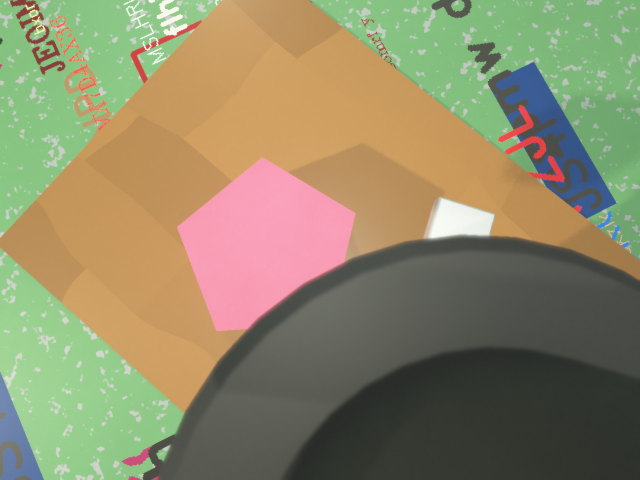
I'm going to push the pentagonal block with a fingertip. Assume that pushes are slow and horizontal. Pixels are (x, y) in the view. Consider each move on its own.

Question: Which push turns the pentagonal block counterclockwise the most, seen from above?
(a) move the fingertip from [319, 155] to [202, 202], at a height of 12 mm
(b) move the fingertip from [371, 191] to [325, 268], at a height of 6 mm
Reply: (a)

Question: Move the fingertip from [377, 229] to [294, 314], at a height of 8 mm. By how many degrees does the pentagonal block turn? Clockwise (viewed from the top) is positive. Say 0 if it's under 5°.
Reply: 22

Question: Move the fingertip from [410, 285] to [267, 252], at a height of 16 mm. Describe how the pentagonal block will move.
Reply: It slides along with almost no turn.

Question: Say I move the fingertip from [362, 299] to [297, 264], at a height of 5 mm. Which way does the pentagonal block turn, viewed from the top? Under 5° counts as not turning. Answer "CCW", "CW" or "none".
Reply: none

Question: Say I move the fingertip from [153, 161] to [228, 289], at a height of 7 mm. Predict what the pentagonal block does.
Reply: It slides, and turns counterclockwise by about 35° (seen from above).

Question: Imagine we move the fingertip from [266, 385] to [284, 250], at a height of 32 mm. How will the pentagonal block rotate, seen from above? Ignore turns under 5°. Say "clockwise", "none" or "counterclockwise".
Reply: counterclockwise

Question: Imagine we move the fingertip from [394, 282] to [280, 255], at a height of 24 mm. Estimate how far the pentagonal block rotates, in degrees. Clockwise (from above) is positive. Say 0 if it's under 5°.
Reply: 0
